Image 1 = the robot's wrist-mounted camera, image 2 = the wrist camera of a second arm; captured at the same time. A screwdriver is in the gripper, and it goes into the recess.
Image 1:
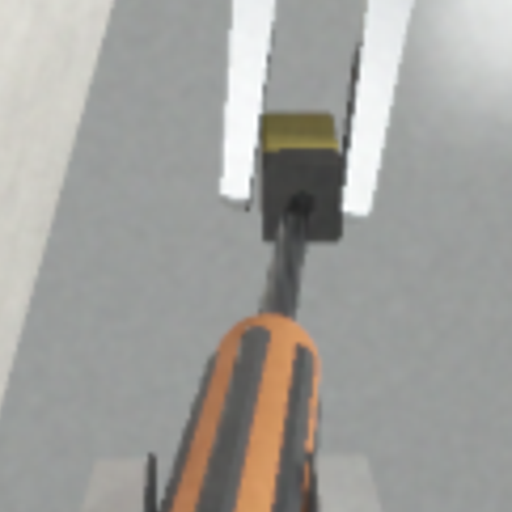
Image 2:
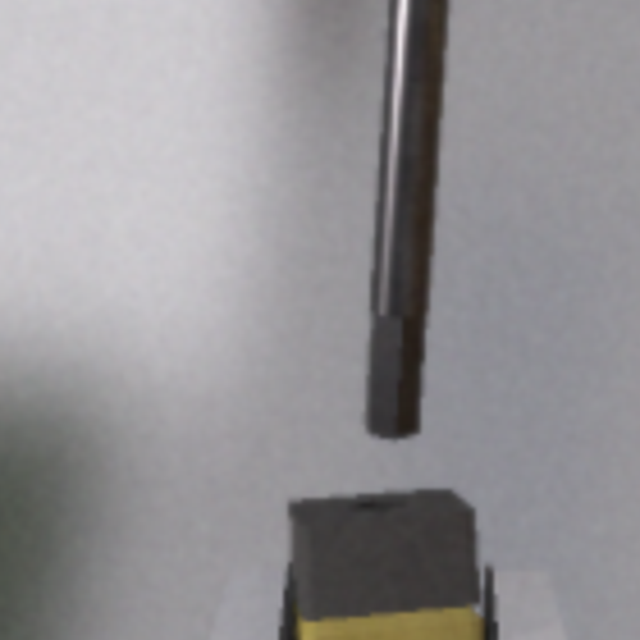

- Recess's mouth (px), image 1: [302, 204]
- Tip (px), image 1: [296, 214]
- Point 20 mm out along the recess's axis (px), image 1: [308, 258]
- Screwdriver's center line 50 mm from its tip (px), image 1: [281, 294]
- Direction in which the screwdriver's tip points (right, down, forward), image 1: [0.05, 0.01, 1.00]
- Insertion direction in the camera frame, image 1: [-0.03, -0.22, 0.98]
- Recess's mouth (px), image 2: [378, 505]
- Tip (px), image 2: [391, 431]
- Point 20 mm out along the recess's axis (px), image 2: [366, 255]
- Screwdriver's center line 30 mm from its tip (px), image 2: [415, 65]
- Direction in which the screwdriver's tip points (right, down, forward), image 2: [-0.07, 1.00, 0.02]
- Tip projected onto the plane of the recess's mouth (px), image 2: [394, 505]
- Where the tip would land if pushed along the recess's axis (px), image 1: [295, 200]

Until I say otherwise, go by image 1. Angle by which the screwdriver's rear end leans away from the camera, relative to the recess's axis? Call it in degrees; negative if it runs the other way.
-14

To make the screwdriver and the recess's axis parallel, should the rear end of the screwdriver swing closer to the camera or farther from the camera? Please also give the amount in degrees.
Farther, 14 degrees

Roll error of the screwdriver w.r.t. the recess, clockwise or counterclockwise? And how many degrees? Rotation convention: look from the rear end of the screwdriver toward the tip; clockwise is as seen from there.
Unclear from this view: probably between 24 degrees clockwise and 14 degrees counterclockwise. A closer look or another angle would help.

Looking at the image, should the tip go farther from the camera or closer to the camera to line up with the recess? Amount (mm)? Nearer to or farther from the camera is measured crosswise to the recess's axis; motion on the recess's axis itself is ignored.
Farther, 0.9 mm
